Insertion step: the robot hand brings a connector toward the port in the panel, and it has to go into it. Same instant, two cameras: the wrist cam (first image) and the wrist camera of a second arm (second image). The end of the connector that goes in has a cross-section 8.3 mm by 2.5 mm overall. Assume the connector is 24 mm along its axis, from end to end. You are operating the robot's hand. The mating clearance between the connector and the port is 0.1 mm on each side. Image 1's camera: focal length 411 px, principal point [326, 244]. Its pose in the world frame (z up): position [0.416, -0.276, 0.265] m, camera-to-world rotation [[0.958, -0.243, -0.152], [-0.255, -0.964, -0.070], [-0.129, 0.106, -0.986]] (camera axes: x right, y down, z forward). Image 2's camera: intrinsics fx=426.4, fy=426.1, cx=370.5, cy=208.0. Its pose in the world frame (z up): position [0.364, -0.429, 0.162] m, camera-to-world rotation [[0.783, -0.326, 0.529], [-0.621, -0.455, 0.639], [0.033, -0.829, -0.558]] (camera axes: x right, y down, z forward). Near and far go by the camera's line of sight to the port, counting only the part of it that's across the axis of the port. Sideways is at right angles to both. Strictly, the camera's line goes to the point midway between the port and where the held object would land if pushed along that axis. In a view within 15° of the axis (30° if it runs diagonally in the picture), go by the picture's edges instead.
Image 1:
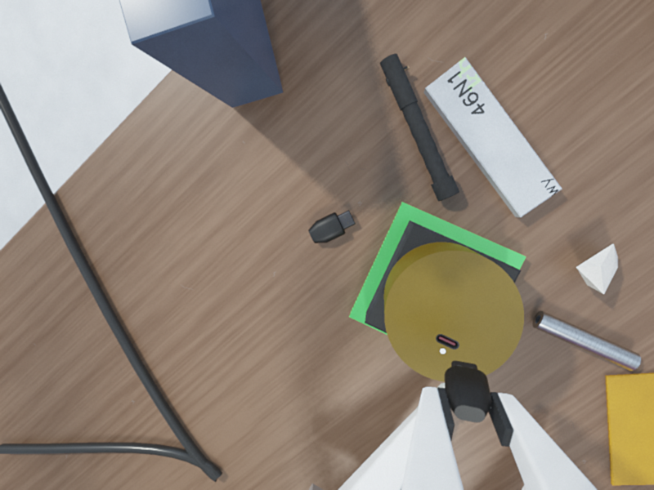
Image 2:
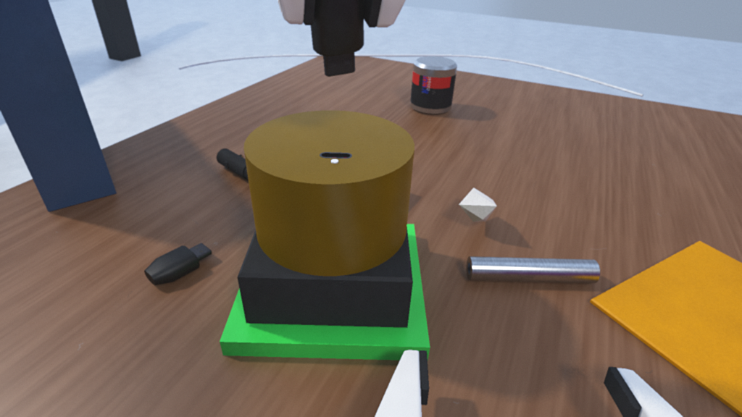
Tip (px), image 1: [464, 364]
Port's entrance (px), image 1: [447, 341]
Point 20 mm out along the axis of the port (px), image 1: [456, 361]
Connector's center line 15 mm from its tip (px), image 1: [467, 393]
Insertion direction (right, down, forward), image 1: [0.13, -0.11, 0.99]
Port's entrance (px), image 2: [335, 155]
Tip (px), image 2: [340, 72]
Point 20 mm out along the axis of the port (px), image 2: [334, 88]
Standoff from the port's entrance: 23.8 mm
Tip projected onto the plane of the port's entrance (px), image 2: [340, 153]
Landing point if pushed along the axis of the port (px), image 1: [451, 340]
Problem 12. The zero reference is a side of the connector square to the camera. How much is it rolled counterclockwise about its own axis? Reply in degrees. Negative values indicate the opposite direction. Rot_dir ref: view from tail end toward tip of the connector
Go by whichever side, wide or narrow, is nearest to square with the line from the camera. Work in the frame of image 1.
-14.1
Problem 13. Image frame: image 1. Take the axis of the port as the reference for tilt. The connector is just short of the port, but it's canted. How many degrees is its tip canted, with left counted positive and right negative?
-11.2°
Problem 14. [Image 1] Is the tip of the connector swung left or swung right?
It's swung right.
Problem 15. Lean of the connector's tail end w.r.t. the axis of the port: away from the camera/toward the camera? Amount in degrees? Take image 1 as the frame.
7.1 deg away
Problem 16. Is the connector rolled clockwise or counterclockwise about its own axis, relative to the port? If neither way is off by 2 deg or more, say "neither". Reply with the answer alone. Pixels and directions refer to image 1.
Counterclockwise
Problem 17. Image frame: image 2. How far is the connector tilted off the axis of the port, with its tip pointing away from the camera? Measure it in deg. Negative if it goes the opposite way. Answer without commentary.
12.9
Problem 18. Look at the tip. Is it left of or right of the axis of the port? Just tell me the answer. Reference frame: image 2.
Right
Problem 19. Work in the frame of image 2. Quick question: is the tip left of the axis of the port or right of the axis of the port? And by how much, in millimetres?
1.4 mm right
